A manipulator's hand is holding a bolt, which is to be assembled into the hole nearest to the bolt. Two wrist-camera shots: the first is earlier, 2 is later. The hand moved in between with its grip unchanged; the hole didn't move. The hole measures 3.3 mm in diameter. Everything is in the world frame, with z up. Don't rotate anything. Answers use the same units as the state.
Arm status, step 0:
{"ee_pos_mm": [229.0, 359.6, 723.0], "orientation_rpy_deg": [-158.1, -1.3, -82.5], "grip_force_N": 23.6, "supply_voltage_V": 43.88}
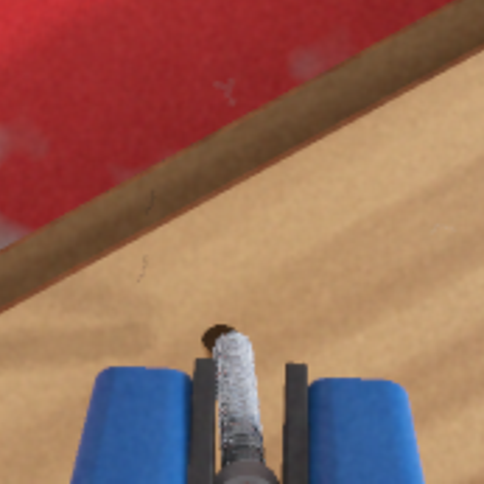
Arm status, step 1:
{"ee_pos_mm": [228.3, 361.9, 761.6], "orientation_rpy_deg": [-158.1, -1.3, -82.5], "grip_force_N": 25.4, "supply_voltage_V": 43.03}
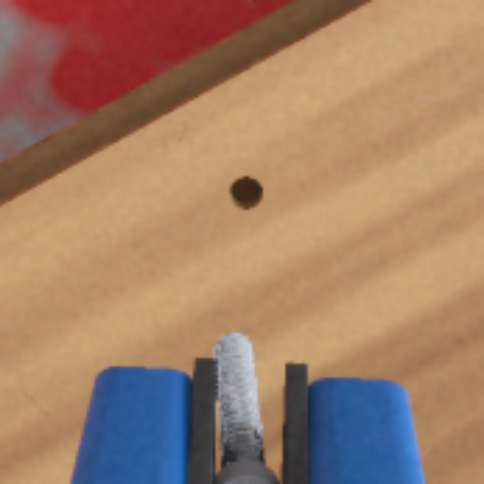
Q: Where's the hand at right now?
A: [228.3, 361.9, 761.6]
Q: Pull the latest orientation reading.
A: [-158.1, -1.3, -82.5]
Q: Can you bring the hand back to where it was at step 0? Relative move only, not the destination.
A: [0.7, -2.3, -38.6]
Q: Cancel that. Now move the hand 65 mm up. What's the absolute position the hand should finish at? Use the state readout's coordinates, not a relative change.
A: [228.3, 361.9, 826.6]
